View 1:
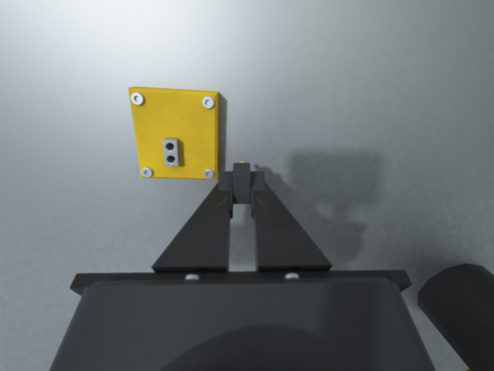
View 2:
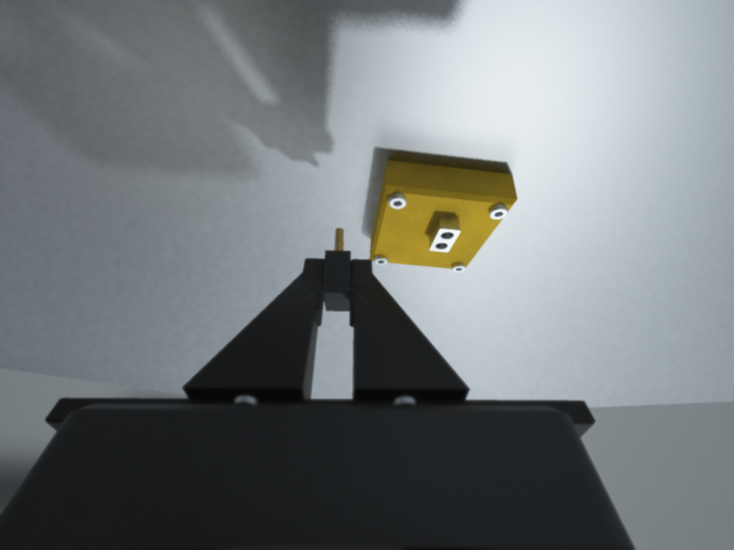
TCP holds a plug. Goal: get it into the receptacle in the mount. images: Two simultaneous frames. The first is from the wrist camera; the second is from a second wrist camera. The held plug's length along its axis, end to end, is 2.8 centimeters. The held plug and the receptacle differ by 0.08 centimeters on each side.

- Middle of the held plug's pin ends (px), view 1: (241, 169)
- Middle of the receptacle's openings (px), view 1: (170, 153)
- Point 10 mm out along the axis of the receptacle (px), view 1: (166, 158)
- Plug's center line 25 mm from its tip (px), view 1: (241, 187)
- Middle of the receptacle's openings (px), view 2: (444, 241)
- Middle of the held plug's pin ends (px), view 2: (339, 236)
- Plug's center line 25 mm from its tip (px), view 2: (337, 294)
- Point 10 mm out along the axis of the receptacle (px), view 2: (445, 261)
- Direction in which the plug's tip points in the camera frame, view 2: [0.00, -0.88, 0.47]
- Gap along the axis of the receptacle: 7.0 mm
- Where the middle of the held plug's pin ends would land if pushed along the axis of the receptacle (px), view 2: (341, 221)
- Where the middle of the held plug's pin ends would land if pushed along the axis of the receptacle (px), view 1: (241, 165)

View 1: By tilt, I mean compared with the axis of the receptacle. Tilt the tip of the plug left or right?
Left

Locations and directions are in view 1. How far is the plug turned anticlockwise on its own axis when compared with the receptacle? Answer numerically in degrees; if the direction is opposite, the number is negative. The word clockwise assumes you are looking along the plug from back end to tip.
3

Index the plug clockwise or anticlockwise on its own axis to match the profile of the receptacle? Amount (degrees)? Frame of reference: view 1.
Clockwise, 3°

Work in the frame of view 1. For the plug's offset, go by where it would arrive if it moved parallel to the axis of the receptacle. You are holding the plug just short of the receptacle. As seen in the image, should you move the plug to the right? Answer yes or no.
No

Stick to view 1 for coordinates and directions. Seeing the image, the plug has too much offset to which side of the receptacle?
The right

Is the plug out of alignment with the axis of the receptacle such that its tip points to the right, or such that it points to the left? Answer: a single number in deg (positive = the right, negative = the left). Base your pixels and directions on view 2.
-3

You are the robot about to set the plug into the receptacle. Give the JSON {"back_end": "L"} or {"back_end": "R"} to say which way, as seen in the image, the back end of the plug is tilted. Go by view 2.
{"back_end": "R"}

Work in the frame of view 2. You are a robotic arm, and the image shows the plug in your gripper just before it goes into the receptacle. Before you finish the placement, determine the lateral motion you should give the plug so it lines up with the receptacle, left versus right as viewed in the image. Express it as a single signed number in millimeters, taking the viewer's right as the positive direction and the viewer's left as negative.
+42.2 mm

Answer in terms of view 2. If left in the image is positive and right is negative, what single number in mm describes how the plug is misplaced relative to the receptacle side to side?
+42.2 mm
